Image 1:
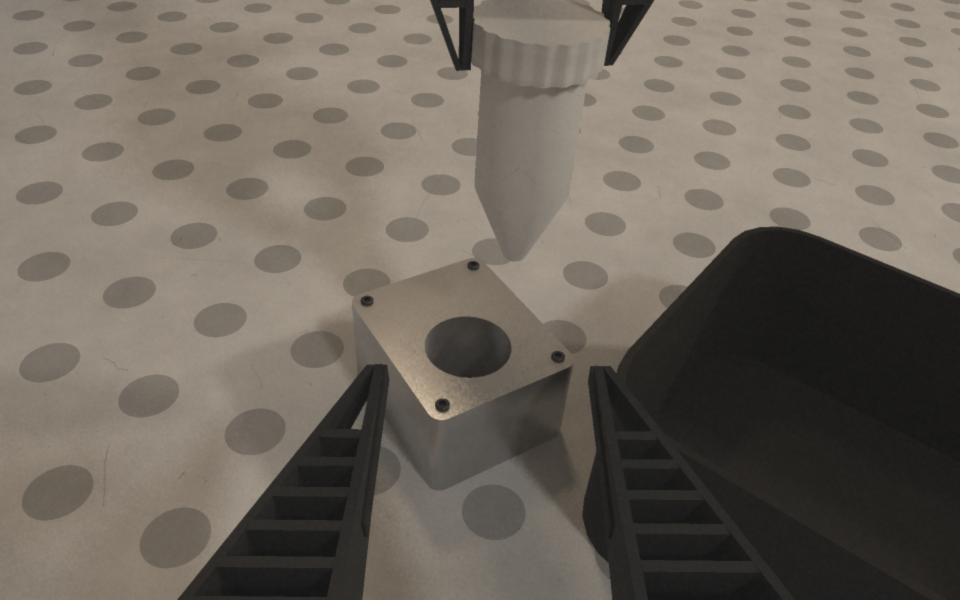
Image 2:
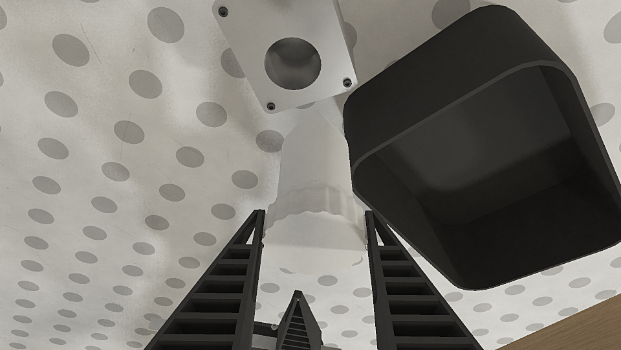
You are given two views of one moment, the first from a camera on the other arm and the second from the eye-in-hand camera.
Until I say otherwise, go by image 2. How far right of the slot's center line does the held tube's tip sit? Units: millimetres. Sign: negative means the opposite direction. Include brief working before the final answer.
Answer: Leading end at (315, 115), slot at (292, 64)
Gap along the axis ≈ 42.1 mm
Pushed straight in, it lands at (315, 71)
Its miss has a component of 22.9 px right
Scale that way ≈ 1.84 px/mm
Offset = 22.9 / 1.84 = 12.4 mm
Answer: +12.4
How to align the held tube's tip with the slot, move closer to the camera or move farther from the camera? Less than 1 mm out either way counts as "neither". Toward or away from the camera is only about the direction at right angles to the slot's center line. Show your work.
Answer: Image 2: leading end at (315, 115), slot at (292, 64)
Image 1: leading end at (514, 254), slot at (468, 345)
Let g be the gap along the axis, d the offset away from image 2's camera, and s the offset to the right in image 2
s ≈ 12.4 mm
In image 2 it looks 21.7 mm out along the axis: 0.47 g + 0.88 d - 0.05 s = 21.7
In image 1 it looks 29.5 mm out along the axis: 0.71 g - 0.69 d + 0.12 s = 29.5
Solving: g = 42.2 mm, d = 2.8 mm
Answer: closer
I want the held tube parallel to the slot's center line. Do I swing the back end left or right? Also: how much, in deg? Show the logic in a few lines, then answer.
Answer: Leading end at (315, 115)
50 mm back along its center line: (314, 193)
If it were straight, that would be at (314, 193)
The difference has a component of 0.2 px right
At about 2.67 px/mm, that's 0.2 / 2.67 = 0.1 mm
Its back end leans asin(0.1 / 50) = 0° that way
Answer: 0°
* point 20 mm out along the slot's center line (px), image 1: (470, 303)
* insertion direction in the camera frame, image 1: [-0.06, 0.75, 0.65]
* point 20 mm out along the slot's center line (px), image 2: (290, 84)
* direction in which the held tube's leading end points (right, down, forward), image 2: [0.01, -0.69, 0.73]
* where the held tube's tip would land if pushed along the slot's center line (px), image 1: (504, 349)
